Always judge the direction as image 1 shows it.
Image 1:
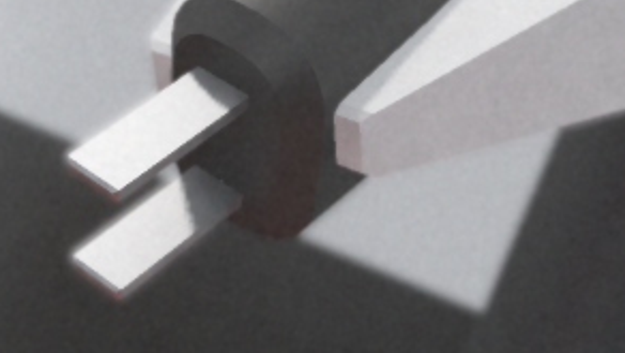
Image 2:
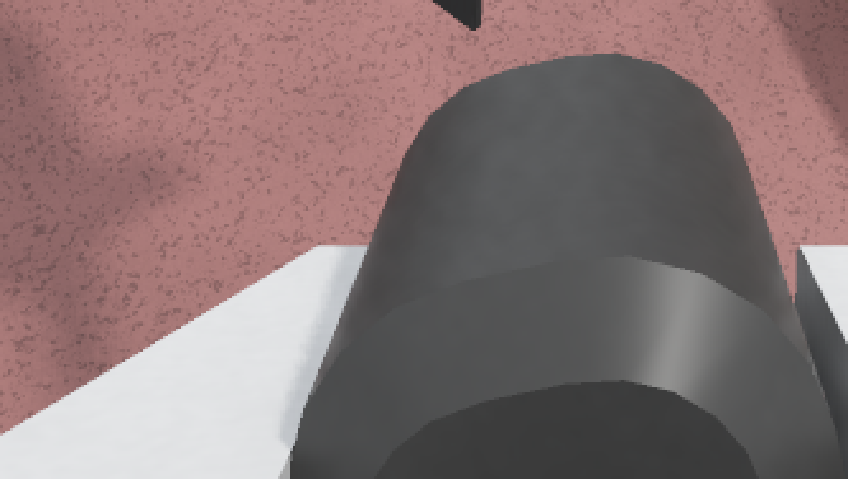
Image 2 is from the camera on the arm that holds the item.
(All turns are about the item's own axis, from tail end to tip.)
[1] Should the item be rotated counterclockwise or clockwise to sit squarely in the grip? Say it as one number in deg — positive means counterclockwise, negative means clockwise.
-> +13
